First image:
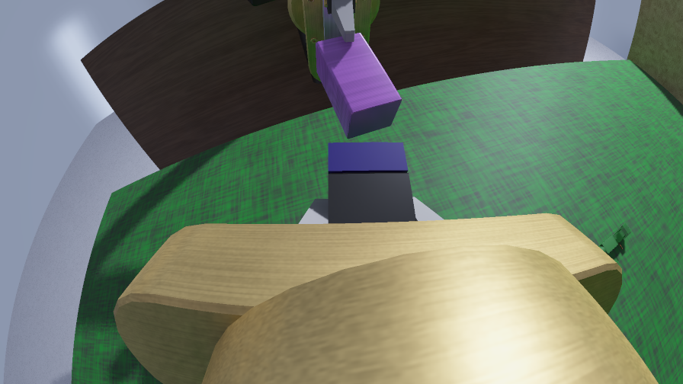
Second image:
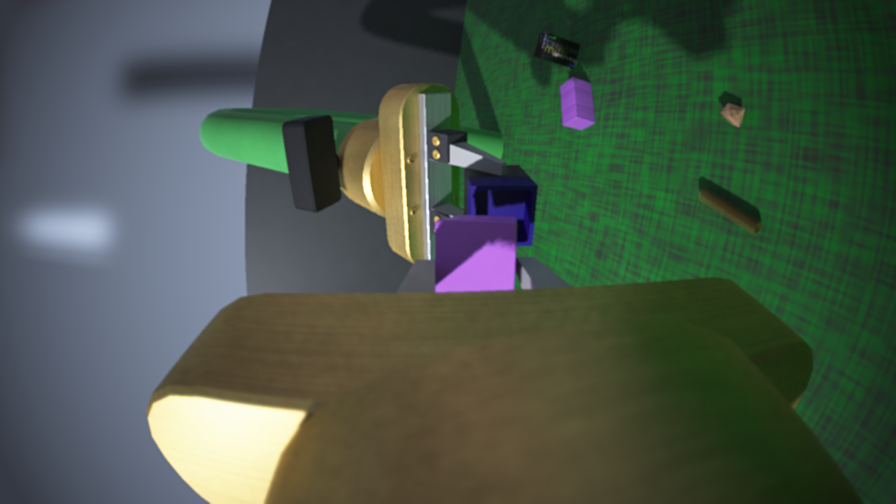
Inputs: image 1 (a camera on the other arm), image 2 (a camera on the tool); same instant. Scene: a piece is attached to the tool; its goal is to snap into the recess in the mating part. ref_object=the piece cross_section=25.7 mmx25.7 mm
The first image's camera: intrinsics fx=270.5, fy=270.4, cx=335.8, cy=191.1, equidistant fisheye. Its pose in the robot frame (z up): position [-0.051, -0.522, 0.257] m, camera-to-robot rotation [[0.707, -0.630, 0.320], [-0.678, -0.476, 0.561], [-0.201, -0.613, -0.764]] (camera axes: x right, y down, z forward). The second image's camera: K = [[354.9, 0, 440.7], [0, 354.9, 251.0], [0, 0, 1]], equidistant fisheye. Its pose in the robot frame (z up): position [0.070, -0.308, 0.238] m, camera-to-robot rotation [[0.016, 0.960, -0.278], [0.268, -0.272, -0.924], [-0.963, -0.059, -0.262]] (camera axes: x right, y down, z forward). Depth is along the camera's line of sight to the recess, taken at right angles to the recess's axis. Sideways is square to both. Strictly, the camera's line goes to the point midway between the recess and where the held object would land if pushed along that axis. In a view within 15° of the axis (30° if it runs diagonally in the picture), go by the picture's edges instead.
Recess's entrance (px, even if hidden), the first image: (363, 163)
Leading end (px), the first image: (373, 120)
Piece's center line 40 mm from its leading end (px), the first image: (343, 62)
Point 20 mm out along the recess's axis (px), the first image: (360, 131)
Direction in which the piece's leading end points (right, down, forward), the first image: [0.36, 0.90, -0.24]
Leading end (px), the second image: (486, 244)
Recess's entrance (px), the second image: (503, 217)
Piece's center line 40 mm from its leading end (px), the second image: (477, 258)
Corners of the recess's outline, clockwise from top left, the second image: (475, 190), (533, 190), (528, 242), (474, 243)
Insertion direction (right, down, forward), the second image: [-0.02, -0.47, 0.88]
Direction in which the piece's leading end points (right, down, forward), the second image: [0.21, -0.13, 0.97]
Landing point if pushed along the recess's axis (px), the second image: (481, 227)
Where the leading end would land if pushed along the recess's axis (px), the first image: (377, 150)
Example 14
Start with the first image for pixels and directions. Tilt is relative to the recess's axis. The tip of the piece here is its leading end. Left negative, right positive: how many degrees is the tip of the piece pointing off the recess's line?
18°
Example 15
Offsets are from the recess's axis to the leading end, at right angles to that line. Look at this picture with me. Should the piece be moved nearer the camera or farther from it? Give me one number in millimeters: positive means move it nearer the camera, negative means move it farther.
-9 mm
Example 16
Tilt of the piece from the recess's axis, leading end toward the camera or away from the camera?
Away
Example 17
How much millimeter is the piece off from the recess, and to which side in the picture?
7 mm to the right
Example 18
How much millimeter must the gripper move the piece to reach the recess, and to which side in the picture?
7 mm to the left
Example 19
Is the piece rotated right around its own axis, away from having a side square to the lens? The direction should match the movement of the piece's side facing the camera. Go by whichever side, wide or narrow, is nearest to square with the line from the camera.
Yes
